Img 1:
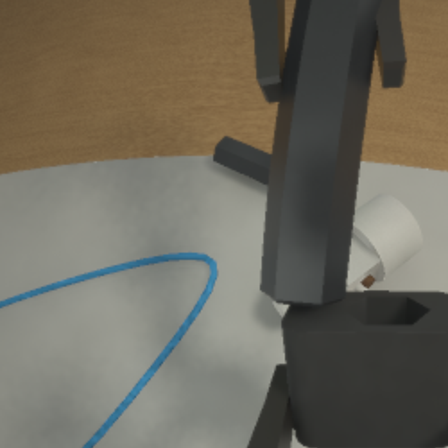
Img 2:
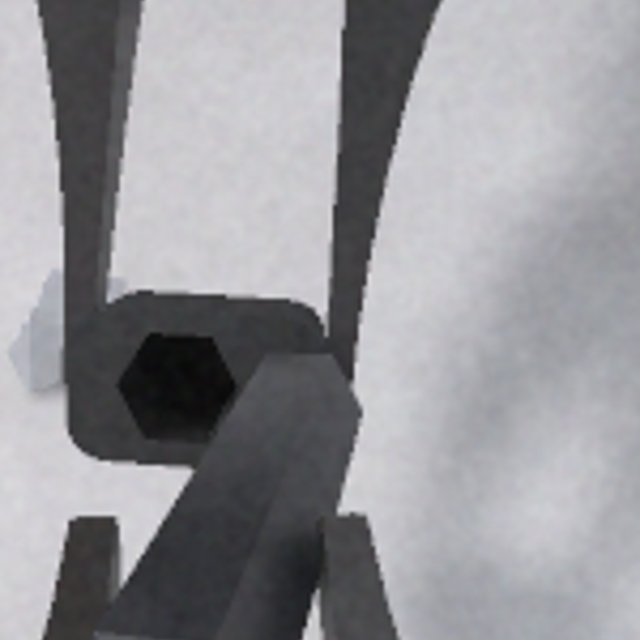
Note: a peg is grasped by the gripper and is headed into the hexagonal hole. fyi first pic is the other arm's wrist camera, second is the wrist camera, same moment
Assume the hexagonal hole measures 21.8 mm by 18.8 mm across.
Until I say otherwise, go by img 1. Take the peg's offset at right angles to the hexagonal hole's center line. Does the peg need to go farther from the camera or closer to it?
Closer to the camera, by 2.3 mm.
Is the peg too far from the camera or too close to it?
Too far from the camera, by 2.3 mm.
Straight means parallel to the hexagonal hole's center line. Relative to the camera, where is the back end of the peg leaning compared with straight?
Away from the camera
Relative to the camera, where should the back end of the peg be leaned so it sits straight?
Toward the camera
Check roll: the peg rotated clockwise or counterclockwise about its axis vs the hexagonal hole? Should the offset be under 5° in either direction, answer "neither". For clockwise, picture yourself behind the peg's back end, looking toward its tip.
neither
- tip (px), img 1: [301, 298]
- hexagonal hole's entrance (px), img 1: [387, 309]
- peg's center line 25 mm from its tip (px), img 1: [311, 197]
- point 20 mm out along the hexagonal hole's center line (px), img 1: [388, 230]
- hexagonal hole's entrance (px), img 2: [177, 389]
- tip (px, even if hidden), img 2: [300, 404]
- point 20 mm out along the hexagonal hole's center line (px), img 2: [159, 413]
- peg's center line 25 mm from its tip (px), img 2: [275, 462]
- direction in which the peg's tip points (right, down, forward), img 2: [0.23, -0.36, 0.91]
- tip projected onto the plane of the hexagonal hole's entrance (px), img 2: [300, 400]
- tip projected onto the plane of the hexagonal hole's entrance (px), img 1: [302, 309]
